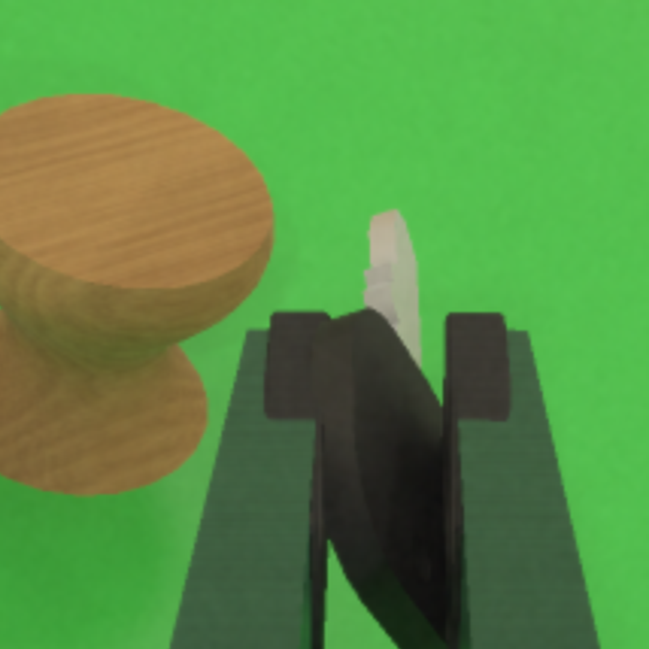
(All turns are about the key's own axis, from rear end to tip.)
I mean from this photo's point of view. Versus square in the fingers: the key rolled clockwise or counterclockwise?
counterclockwise

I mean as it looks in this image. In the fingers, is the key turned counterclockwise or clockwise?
counterclockwise

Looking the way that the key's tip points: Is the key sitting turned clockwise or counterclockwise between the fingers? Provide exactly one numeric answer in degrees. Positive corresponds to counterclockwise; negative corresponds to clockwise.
23.6

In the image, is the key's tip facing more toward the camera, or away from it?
away

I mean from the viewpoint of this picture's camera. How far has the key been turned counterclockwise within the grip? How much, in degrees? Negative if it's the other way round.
23.6
